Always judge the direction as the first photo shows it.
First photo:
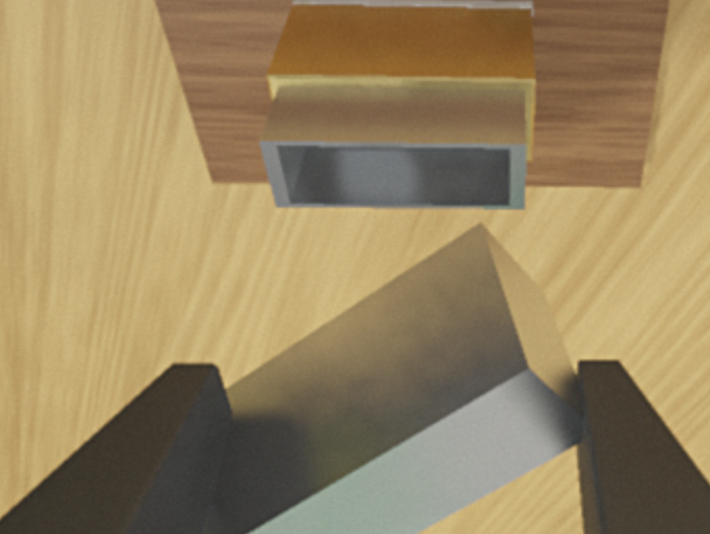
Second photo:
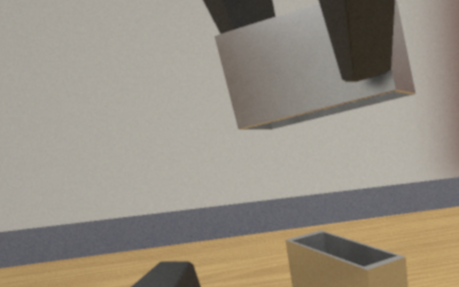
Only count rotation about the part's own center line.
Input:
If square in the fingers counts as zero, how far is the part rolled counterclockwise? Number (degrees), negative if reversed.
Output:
31
